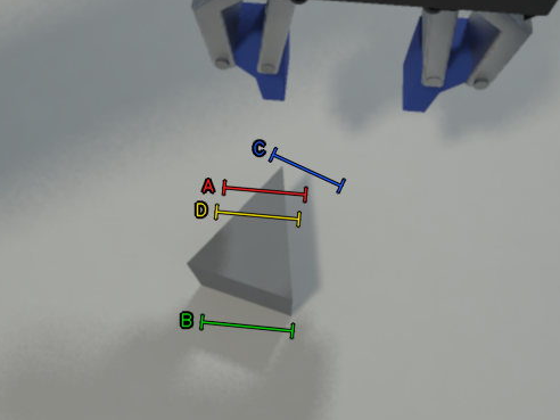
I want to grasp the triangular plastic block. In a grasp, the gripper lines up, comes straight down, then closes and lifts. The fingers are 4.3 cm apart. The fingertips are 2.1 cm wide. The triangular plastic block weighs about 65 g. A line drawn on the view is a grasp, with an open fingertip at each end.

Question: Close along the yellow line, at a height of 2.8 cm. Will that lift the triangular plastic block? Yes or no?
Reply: Yes
